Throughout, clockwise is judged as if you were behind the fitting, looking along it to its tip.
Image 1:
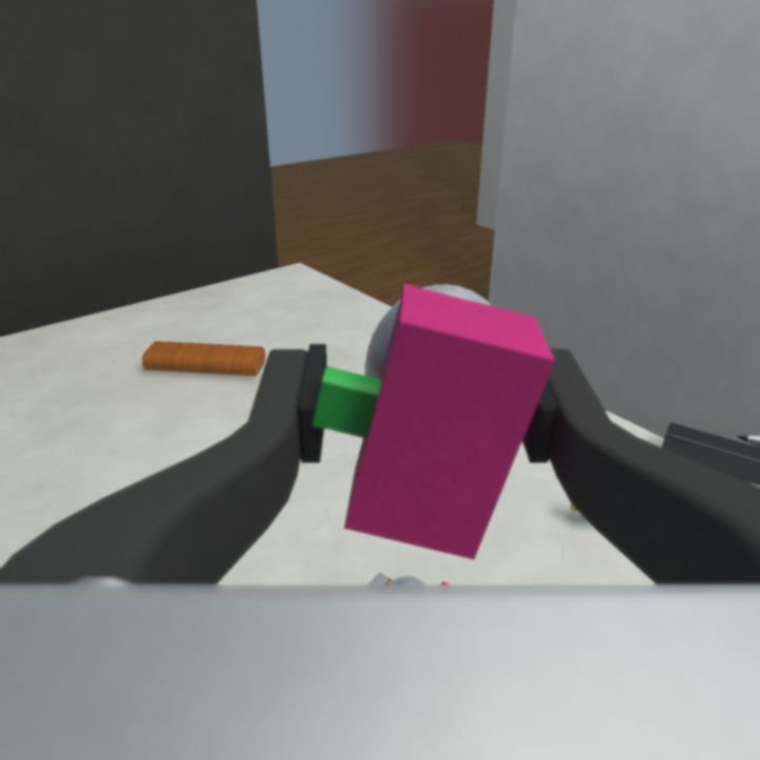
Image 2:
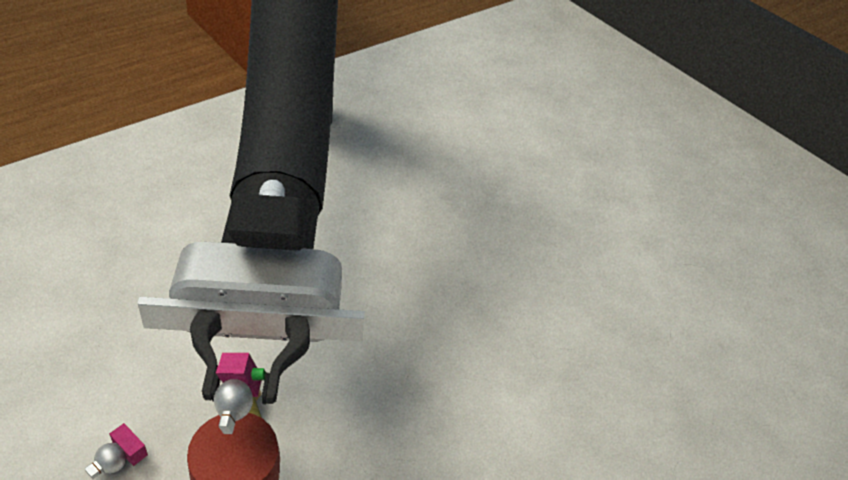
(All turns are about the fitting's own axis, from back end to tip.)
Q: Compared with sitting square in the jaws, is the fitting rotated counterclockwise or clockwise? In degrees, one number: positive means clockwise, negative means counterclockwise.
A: 13
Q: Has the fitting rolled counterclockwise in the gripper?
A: no
